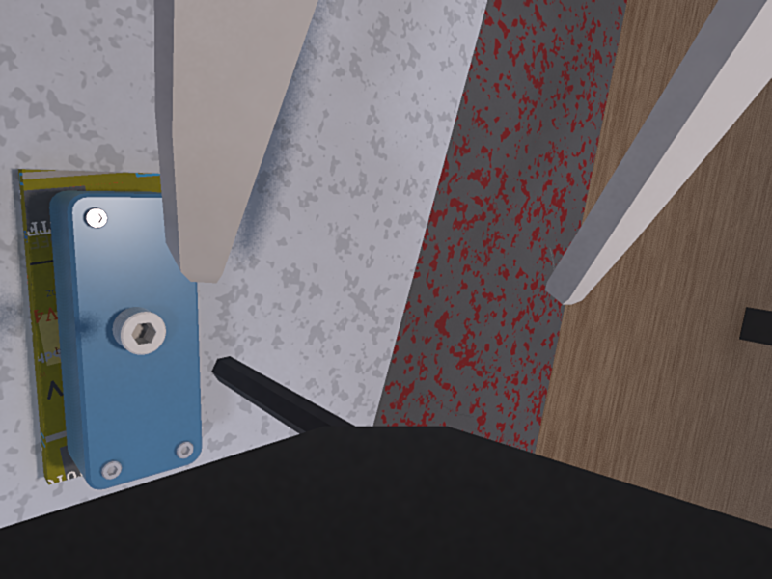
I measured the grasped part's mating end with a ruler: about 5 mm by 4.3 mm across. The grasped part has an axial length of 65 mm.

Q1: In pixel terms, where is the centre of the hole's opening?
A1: (144, 333)
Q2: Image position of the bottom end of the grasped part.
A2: (223, 368)
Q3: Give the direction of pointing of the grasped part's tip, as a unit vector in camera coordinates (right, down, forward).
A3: [-0.64, -0.16, 0.75]
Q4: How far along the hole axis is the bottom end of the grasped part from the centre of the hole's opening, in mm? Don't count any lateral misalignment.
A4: 41.3 mm
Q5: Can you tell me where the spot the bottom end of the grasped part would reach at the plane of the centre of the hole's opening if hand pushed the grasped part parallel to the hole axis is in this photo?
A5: (148, 322)
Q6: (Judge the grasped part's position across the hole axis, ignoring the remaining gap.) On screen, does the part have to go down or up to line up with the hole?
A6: Down
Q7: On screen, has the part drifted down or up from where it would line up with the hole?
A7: Up
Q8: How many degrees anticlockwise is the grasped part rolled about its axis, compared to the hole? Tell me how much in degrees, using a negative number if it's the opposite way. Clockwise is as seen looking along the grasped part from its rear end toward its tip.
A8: 2
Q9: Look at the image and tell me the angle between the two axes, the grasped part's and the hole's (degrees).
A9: 0 degrees
